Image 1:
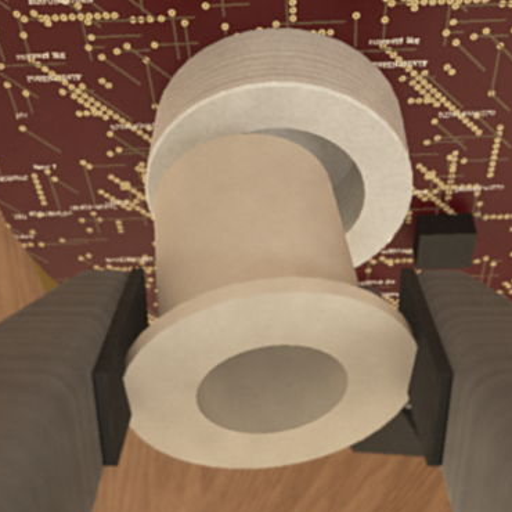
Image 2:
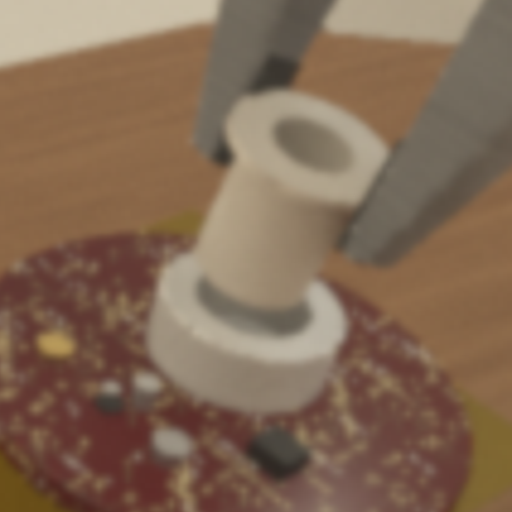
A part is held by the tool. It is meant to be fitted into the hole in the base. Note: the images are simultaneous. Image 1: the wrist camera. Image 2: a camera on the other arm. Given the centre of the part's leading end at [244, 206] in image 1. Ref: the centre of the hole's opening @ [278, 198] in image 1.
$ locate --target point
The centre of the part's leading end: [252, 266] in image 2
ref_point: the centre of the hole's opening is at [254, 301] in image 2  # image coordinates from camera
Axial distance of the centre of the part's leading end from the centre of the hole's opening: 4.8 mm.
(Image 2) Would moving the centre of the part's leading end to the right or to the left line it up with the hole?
Right

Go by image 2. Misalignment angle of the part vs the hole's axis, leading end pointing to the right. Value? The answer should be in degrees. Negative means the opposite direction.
-6

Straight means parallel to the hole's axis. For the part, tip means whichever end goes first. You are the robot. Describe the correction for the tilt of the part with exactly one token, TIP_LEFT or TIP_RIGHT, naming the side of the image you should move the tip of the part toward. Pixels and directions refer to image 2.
TIP_RIGHT

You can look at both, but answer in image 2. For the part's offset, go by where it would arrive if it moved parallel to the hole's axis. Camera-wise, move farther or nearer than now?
Nearer

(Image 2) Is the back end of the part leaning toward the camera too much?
Yes

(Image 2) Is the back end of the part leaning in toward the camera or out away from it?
toward

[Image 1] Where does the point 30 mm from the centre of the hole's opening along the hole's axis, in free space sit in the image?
[279, 361]

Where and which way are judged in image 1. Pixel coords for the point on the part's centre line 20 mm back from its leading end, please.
[260, 313]

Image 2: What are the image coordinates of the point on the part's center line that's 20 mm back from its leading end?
[289, 192]

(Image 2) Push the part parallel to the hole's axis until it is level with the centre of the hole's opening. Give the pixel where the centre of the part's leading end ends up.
[245, 285]

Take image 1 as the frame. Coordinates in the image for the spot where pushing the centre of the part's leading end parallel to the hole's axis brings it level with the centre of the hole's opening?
[245, 184]
